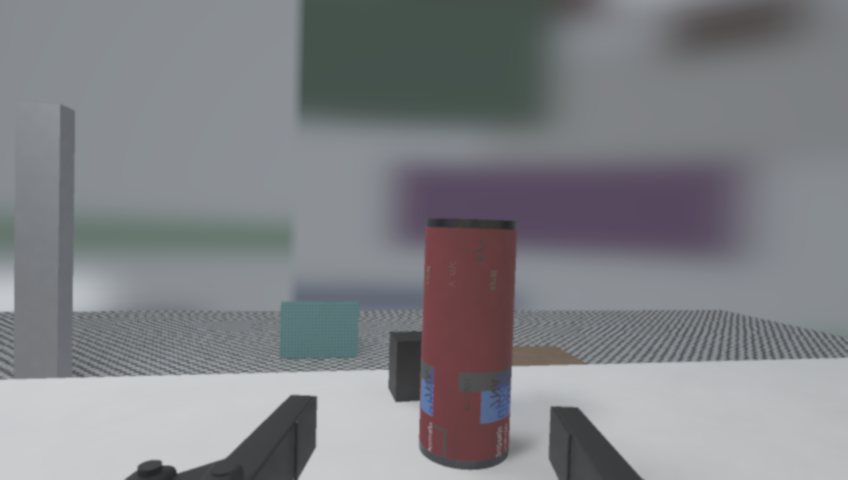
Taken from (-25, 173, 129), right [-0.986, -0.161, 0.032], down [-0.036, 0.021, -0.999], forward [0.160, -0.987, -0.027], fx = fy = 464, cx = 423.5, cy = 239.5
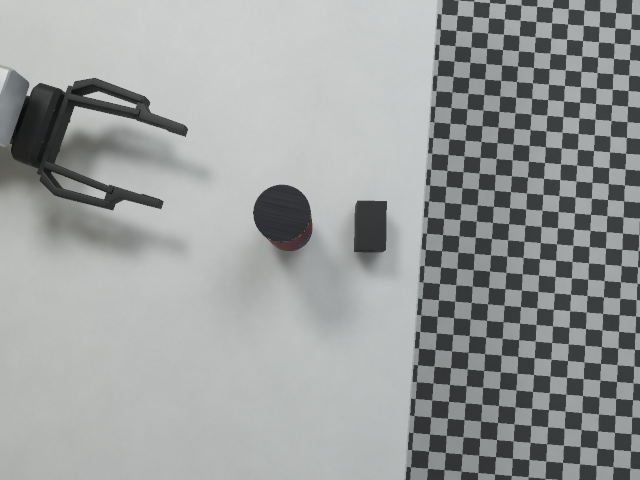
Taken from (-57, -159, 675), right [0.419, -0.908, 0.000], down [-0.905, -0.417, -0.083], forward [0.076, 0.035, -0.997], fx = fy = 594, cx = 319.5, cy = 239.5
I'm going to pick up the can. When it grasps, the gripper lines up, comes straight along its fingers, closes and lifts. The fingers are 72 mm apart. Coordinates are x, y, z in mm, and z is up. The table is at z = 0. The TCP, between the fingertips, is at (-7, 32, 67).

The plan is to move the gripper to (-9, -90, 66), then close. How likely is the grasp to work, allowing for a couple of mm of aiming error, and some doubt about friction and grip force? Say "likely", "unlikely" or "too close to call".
too close to call

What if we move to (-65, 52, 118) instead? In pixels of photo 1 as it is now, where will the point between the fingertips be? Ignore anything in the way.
(664, 279)

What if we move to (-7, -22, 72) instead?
(450, 362)
